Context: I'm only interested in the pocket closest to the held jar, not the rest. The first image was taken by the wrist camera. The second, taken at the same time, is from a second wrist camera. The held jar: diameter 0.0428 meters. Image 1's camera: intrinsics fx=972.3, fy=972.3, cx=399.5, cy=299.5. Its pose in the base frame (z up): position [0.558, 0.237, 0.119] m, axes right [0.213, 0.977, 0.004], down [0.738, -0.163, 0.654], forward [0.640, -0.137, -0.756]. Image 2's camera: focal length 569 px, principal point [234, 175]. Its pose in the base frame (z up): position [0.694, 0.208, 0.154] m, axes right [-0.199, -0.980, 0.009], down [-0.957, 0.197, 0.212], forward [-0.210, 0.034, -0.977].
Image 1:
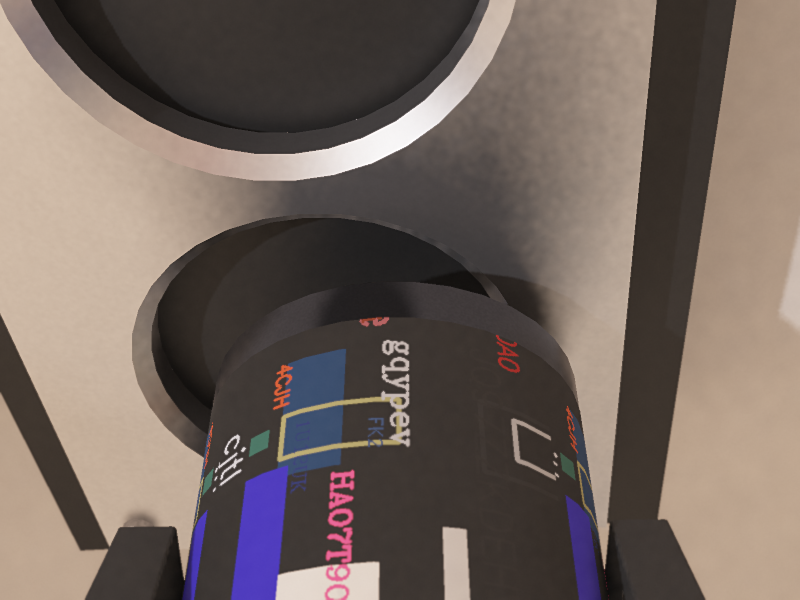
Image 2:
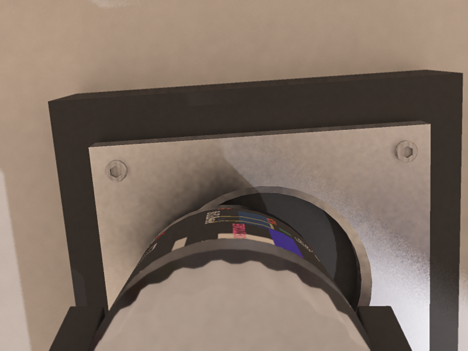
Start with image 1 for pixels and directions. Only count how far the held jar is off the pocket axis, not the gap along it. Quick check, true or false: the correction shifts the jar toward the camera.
False

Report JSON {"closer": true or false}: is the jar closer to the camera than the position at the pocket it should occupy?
{"closer": true}
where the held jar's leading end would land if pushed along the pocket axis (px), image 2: [229, 291]
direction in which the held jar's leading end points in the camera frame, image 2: [-0.01, -0.09, 1.00]
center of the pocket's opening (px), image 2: [266, 289]
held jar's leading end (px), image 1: [396, 390]

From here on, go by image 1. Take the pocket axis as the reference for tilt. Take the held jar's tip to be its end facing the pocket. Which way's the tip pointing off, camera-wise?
Toward the camera.
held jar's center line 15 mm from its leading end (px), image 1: [395, 498]
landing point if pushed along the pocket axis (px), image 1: [396, 368]

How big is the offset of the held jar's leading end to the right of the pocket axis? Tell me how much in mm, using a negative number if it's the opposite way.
8

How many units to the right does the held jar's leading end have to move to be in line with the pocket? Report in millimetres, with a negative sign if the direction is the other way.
-8
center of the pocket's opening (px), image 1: [329, 371]
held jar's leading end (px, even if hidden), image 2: [229, 298]
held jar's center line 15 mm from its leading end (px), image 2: [229, 322]
